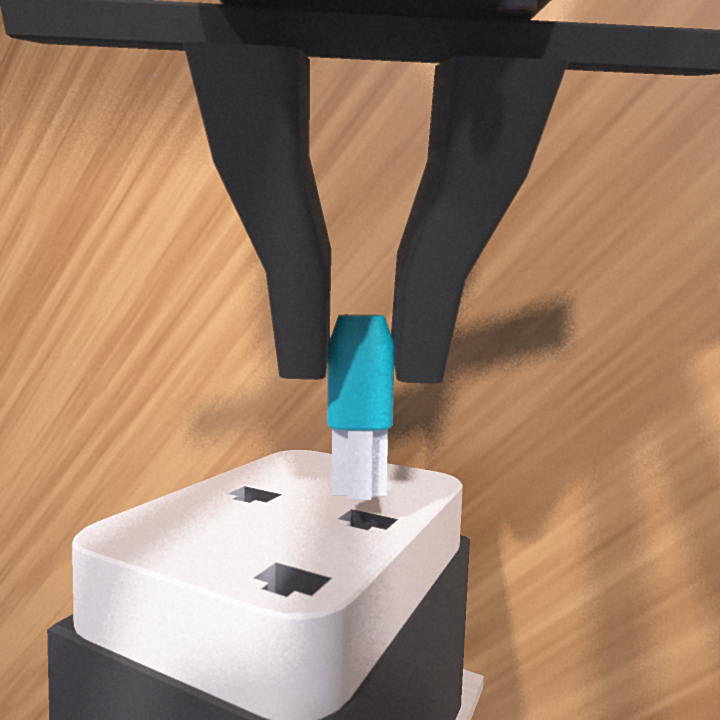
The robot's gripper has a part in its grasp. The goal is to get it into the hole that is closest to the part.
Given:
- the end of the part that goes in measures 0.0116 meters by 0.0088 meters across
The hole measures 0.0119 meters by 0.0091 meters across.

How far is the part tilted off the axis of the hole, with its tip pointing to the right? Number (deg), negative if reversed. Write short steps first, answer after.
Tip at (358, 490)
30 mm back along its center line: (360, 353)
If it were straight, that would be at (363, 353)
The difference has a component of 2.3 px to the left
At about 4.73 px/mm, that's 2.3 / 4.73 = 0.5 mm
Its tail end leans asin(0.5 / 30) = 1° that way, so its tip points to the right
Answer: 1
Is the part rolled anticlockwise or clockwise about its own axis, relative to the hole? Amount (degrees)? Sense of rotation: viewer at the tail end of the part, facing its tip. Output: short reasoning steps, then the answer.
Across its tip, its midline runs from (331, 490) to (385, 491)
Matched to the hole, that would run from (335, 486) to (383, 495)
So it's rolled about 28° anticlockwise
Answer: anticlockwise, 28°
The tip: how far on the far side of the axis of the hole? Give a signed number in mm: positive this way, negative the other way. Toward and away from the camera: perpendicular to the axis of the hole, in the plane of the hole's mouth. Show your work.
Tip at (358, 490), hole at (368, 519)
Gap along the axis ≈ 7.2 mm
Pushed straight in, it lands at (357, 522)
Its miss has a component of 4.1 px nearer to the camera
Scale that way ≈ 1.78 px/mm
Offset = 4.1 / 1.78 = 2.3 mm
Answer: -2.3
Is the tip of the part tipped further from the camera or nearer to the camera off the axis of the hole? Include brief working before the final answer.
If it were straight, the part would be seen about 71° from end-on
It's seen about 69° from end-on
Its tail end leans 71 - 69 = 2° nearer to the camera, so its tip points further from the camera
Answer: further
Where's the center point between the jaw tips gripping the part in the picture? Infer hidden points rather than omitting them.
(360, 356)
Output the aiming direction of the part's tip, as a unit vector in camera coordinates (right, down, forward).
[-0.02, 0.99, 0.13]
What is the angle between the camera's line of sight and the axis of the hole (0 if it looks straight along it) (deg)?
68°
